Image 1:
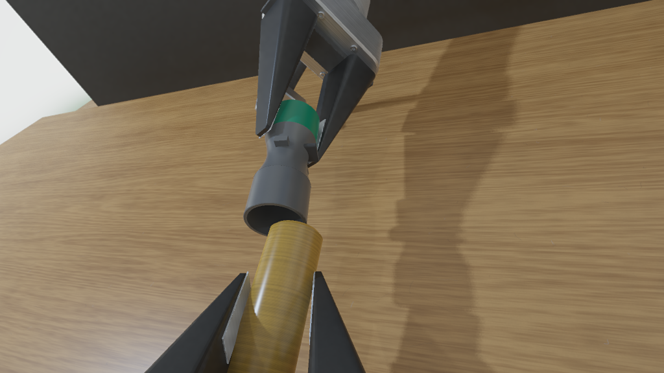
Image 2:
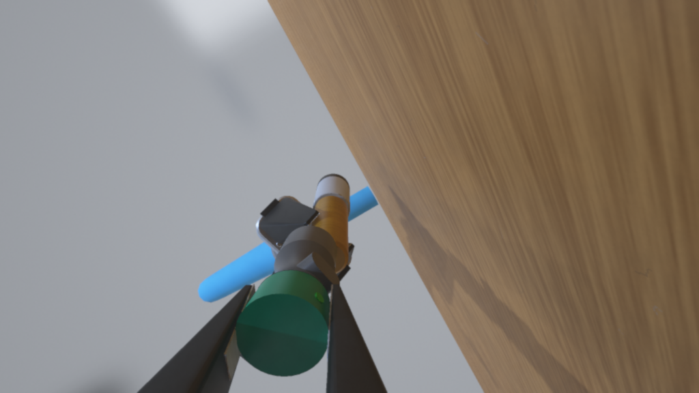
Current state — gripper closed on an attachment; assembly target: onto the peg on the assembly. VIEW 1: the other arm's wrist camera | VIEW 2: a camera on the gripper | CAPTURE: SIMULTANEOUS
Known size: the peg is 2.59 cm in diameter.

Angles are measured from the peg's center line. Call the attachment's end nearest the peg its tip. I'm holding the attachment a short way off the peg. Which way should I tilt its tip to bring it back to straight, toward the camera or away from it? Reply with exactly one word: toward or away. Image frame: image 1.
away
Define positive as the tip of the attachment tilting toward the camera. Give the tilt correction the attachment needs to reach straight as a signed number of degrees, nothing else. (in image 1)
-8
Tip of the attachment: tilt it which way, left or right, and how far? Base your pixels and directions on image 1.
6° to the left
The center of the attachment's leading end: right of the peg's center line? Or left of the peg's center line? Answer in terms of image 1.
left
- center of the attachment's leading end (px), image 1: (275, 222)
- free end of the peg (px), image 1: (297, 231)
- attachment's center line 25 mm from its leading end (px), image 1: (282, 183)
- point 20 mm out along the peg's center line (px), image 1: (306, 196)
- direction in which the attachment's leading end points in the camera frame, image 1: [-0.04, 0.76, -0.65]
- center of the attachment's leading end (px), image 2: (310, 251)
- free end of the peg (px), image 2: (326, 259)
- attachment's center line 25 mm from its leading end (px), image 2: (304, 269)
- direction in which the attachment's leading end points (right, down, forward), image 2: [0.00, -0.22, 0.98]
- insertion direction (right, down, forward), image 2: [-0.02, -0.38, 0.92]
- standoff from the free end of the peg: 2.7 mm
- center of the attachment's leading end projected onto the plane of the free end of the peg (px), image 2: (310, 248)
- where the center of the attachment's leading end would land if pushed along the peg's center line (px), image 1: (273, 227)
